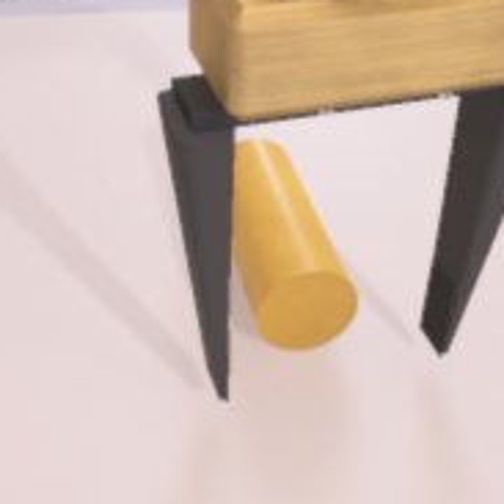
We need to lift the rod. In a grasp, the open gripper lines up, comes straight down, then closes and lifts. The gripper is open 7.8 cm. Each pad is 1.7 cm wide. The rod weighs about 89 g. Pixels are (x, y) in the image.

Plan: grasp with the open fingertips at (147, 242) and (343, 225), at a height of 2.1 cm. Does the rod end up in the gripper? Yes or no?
Yes
